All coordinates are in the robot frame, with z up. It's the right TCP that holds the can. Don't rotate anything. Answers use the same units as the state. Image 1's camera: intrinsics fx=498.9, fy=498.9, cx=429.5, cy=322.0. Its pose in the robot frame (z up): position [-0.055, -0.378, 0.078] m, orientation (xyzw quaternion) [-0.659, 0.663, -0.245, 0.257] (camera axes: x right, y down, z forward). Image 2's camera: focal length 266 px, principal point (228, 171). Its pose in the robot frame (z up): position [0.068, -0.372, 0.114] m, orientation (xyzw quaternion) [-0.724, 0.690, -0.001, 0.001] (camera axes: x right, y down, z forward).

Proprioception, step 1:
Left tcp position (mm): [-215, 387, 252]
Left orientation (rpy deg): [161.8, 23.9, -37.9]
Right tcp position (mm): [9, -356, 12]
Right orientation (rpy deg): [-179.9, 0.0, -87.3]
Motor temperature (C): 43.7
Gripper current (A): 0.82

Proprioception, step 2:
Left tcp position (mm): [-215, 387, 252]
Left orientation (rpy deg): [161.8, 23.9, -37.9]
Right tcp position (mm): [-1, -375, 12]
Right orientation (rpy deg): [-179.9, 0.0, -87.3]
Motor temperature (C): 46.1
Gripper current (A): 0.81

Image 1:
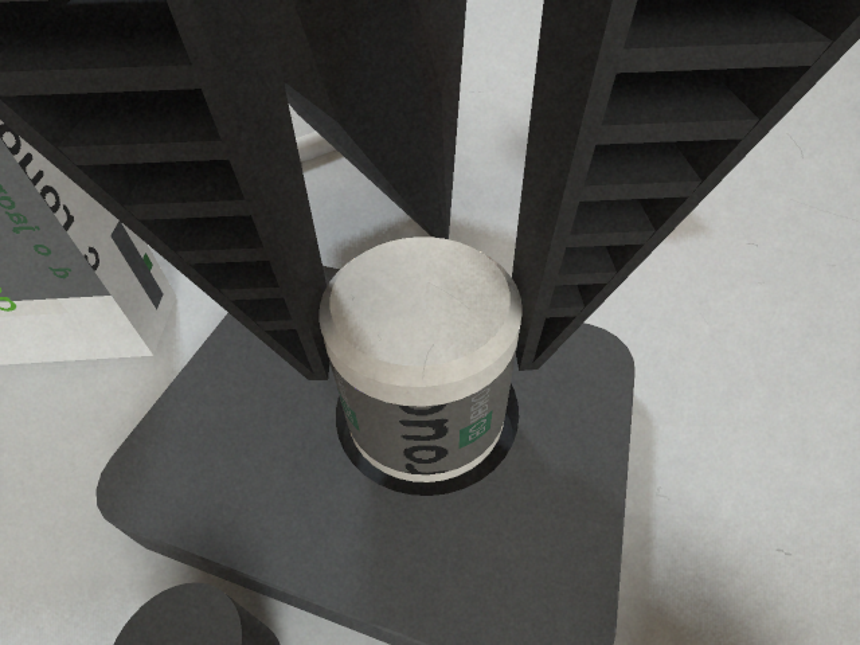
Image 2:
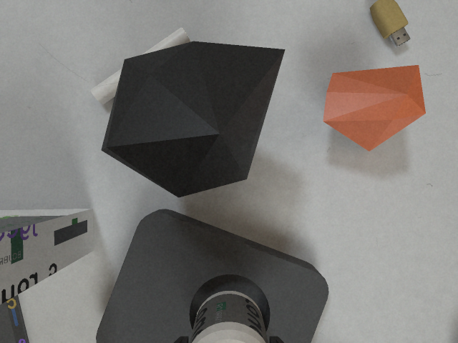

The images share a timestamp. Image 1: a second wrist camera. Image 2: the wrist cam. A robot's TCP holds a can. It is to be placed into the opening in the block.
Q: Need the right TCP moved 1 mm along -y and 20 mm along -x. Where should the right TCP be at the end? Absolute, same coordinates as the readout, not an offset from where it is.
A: [-21, -376, 12]

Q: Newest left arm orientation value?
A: [161.8, 23.9, -37.9]

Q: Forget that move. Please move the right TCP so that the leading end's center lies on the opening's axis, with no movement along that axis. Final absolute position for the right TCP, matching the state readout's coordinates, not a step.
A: [2, -375, 12]
